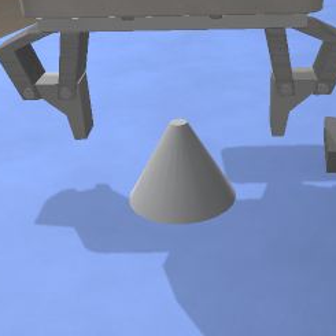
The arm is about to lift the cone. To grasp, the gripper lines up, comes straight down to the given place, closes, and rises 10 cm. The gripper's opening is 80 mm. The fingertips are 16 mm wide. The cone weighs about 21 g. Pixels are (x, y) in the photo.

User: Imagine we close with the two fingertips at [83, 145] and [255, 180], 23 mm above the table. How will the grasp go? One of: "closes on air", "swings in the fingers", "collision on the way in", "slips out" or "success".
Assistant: slips out
